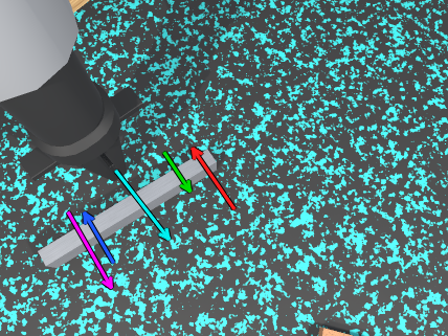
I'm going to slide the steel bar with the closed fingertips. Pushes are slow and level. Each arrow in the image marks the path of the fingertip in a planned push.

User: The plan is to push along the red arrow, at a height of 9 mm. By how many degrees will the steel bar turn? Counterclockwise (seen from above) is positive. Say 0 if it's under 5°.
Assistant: 18
